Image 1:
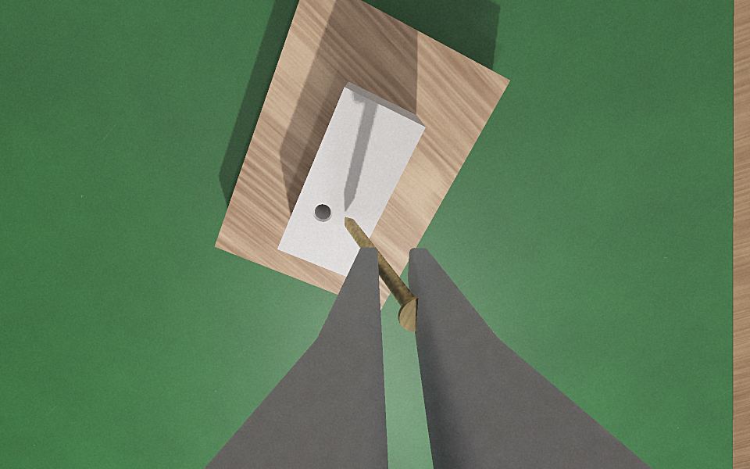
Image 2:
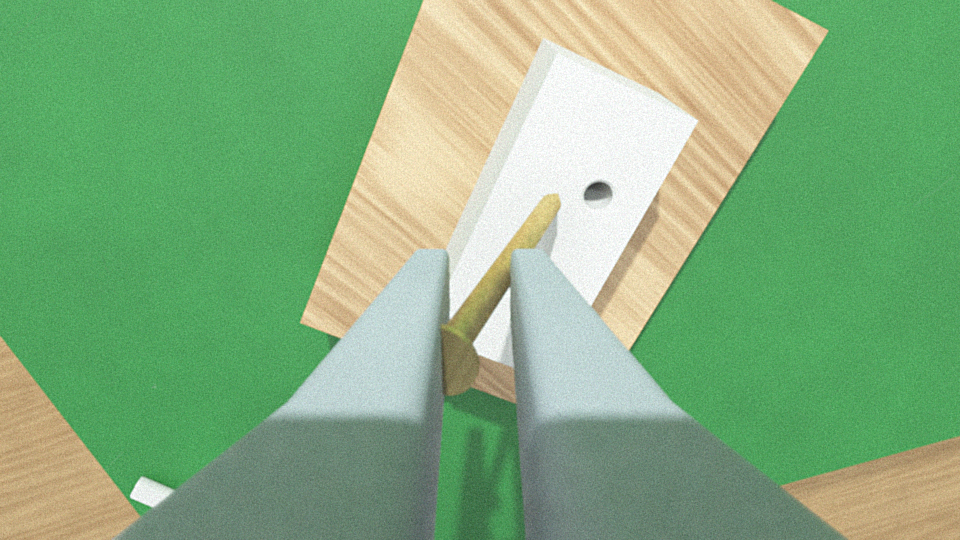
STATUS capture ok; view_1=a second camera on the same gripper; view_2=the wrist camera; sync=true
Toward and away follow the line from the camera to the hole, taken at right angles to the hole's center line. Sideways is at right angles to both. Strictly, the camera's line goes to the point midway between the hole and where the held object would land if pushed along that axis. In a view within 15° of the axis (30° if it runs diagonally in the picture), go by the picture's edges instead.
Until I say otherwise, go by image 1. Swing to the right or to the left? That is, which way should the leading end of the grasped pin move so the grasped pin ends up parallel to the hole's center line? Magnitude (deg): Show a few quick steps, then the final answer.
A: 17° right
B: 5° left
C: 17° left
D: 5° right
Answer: Leading end at (345, 217)
50 mm back along its center line: (389, 277)
If it were straight, that would be at (335, 282)
The difference has a component of 52.0 px to the right
At about 3.47 px/mm, that's 52.0 / 3.47 = 15.0 mm
Its back end leans asin(15.0 / 50) = 17° that way, so its leading end points to the left
Answer: A

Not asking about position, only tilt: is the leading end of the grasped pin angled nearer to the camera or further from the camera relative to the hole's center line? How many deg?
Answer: Further, 5°

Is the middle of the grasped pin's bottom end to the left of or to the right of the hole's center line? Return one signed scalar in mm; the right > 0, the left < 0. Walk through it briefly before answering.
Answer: Leading end at (345, 217), hole at (322, 212)
Gap along the axis ≈ 2.1 mm
Pushed straight in, it lands at (345, 215)
Its miss has a component of 23.4 px to the right
Scale that way ≈ 2.51 px/mm
Offset = 23.4 / 2.51 = 9.3 mm
Answer: 9.3

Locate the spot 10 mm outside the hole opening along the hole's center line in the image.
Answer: (319, 221)

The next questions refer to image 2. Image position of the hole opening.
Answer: (598, 197)

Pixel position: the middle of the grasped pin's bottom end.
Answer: (557, 194)

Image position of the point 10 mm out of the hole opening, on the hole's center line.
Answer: (606, 212)

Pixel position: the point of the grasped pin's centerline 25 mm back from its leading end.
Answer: (528, 235)

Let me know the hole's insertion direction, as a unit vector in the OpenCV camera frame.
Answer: [0.00, -0.41, 0.91]

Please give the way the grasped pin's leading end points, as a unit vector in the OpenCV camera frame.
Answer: [0.31, -0.40, 0.86]

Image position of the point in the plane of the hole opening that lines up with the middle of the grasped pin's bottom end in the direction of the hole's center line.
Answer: (556, 191)
